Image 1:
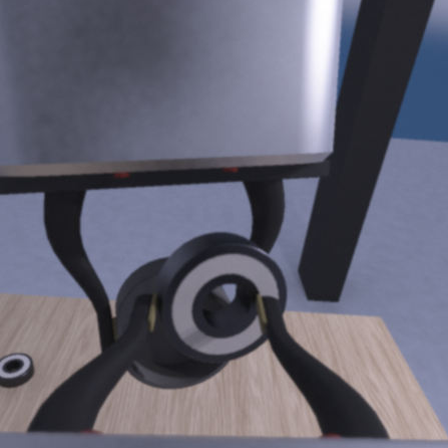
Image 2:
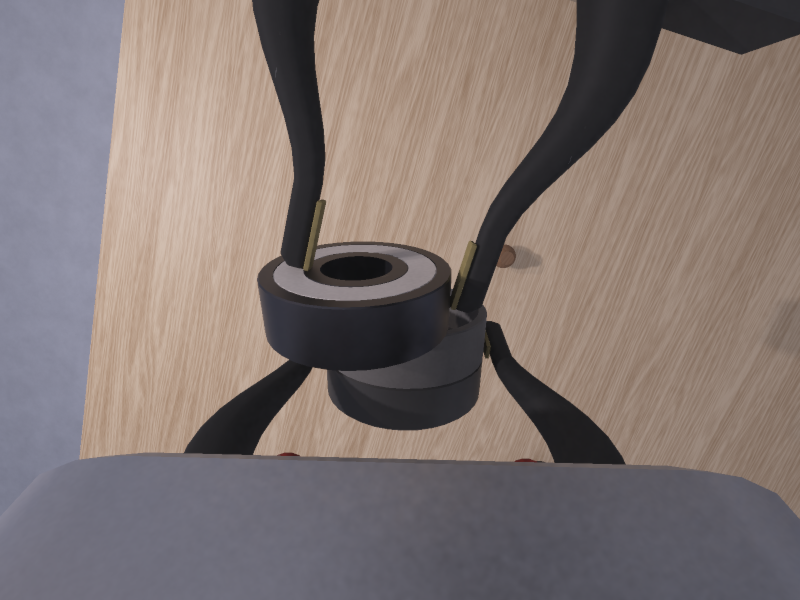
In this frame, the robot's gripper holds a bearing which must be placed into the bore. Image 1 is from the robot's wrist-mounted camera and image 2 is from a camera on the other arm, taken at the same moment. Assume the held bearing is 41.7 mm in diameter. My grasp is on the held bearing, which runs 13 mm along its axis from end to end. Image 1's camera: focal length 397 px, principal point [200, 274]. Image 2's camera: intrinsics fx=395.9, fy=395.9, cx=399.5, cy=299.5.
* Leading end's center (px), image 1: [215, 290]
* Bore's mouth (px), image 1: [182, 342]
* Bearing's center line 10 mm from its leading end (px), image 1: [224, 303]
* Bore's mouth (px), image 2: [405, 304]
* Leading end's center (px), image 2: [358, 319]
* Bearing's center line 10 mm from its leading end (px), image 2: [357, 279]
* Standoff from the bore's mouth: 4.5 mm
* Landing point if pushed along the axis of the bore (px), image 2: [359, 337]
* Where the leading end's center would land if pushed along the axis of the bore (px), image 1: [212, 284]
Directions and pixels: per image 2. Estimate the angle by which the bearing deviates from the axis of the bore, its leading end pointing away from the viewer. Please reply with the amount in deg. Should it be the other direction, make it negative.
5.5
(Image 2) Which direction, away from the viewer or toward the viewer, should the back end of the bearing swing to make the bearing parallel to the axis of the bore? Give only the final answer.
Away
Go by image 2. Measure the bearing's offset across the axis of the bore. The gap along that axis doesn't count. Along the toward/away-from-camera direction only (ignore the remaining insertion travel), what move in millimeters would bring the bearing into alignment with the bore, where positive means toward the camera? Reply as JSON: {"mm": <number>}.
{"mm": -23.6}
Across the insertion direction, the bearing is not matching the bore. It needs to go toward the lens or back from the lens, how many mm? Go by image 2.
Back from the lens, 23.6 mm.
